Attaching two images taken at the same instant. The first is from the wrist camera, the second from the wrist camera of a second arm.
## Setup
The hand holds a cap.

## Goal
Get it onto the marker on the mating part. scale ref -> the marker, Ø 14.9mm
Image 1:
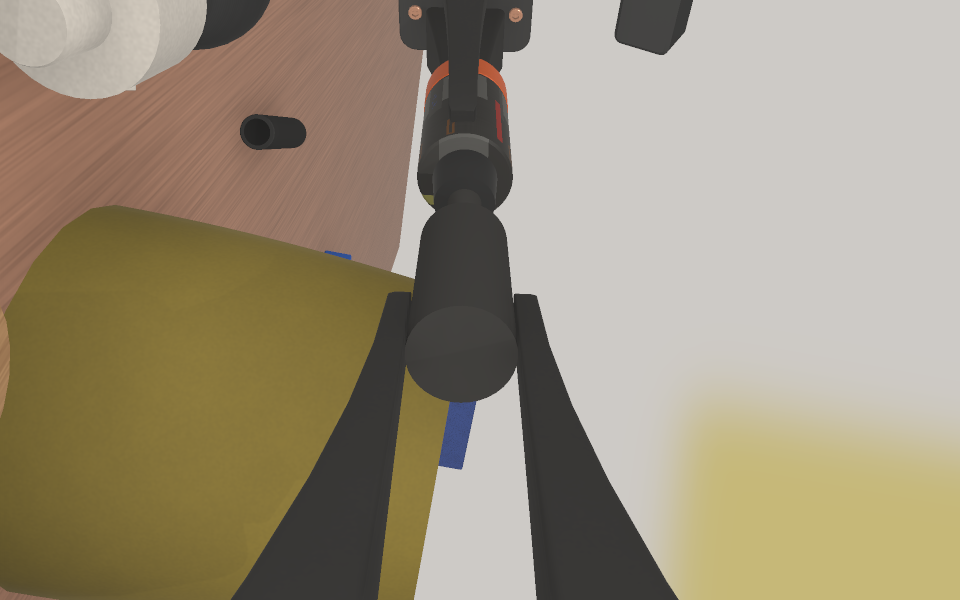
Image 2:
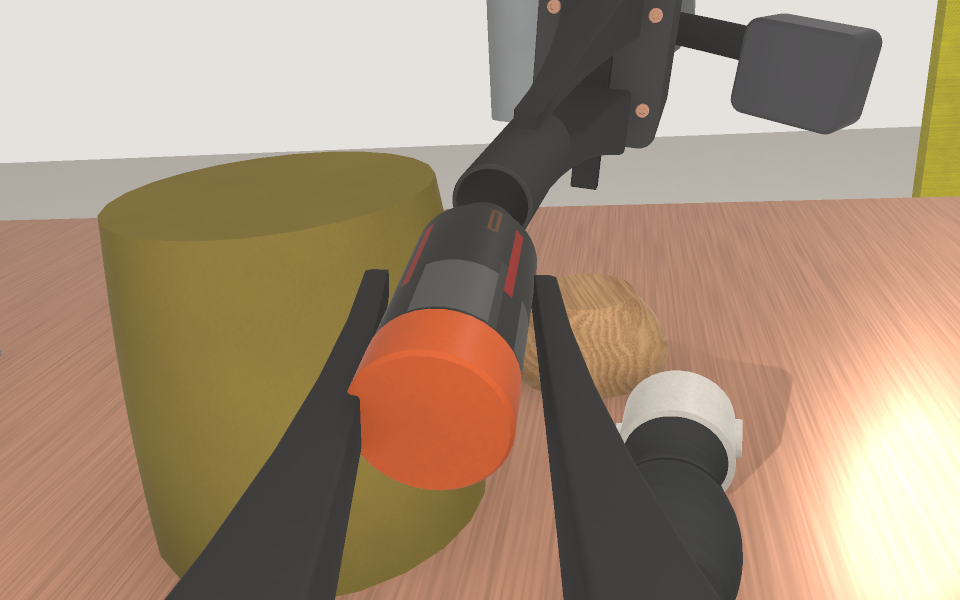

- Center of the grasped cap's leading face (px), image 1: (463, 242)
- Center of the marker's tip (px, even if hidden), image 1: (464, 222)
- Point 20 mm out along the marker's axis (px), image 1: (463, 276)
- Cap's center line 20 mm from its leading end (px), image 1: (462, 286)
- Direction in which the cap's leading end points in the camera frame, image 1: [-0.01, -0.46, 0.89]
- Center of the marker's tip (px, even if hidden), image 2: (488, 218)
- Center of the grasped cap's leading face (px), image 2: (491, 204)
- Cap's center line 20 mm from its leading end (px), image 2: (514, 174)
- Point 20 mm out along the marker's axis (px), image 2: (498, 184)
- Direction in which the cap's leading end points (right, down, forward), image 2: [-0.27, 0.45, -0.85]
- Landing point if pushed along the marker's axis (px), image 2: (487, 218)
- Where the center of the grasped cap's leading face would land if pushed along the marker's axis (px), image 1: (464, 223)
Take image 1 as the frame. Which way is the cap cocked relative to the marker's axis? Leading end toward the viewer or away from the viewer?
Away
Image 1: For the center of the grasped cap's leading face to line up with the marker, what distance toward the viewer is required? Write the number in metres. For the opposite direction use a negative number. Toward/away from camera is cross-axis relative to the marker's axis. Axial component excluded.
0.0002
